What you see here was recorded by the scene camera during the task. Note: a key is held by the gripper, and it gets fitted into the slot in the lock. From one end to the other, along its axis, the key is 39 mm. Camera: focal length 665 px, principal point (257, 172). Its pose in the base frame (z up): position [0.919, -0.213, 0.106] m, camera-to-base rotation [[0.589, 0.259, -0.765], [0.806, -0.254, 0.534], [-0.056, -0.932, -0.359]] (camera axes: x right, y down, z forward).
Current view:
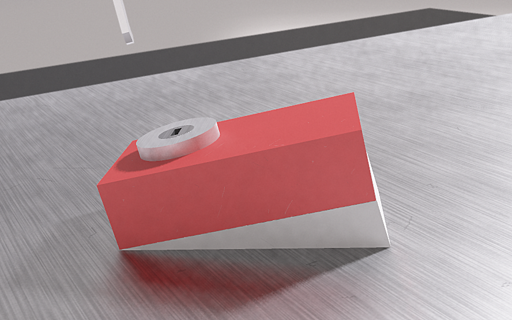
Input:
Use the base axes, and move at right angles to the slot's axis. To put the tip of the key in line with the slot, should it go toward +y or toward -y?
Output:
+y
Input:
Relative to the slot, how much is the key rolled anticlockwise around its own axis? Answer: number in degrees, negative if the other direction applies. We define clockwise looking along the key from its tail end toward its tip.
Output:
10
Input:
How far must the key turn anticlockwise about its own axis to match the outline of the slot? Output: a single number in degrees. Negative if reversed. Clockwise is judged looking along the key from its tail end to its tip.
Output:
-10
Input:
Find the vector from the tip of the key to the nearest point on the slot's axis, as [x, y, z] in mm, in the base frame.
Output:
[4.3, 4.9, 1.3]
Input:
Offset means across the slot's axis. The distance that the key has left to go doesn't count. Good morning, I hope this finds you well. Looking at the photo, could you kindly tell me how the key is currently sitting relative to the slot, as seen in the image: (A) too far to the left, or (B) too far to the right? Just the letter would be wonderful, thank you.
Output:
A
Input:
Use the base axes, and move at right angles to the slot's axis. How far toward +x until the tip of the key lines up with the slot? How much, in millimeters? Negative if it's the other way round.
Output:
4.3
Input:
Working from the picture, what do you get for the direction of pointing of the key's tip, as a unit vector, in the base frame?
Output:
[0.39, -0.02, -0.92]
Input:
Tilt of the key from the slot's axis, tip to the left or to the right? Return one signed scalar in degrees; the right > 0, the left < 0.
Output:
-2
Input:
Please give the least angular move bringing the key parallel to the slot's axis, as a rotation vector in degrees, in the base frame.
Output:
[9, 16, 3]
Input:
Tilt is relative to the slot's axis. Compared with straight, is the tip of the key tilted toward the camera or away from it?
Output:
The tip is tilted 19° toward the camera.
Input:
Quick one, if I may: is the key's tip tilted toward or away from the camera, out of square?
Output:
Toward
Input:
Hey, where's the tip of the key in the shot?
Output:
(130, 43)
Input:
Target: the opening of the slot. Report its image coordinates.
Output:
(176, 131)
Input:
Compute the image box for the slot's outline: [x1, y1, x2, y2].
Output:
[170, 127, 181, 136]
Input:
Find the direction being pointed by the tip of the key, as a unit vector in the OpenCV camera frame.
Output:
[0.26, 0.96, 0.02]
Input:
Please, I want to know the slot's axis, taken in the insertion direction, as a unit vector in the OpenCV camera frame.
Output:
[0.24, 0.91, 0.33]
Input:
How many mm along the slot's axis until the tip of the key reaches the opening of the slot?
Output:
34.7 mm
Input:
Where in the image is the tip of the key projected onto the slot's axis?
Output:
(147, 38)
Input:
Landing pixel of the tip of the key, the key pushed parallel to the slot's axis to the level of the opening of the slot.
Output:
(159, 135)
